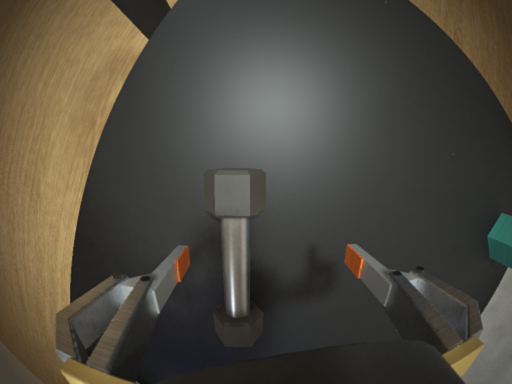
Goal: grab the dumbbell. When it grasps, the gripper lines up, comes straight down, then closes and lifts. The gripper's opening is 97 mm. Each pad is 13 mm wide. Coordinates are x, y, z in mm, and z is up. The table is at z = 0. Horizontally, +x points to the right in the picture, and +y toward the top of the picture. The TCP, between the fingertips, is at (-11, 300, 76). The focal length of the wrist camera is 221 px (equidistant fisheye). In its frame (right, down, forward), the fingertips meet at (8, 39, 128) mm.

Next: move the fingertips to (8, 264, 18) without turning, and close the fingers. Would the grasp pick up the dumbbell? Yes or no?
No

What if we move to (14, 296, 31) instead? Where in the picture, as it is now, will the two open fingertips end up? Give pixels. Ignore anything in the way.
(235, 236) and (350, 233)

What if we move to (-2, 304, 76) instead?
(202, 249) and (358, 246)

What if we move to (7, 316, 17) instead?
(228, 206) and (339, 206)

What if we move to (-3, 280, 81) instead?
(202, 286) and (353, 281)
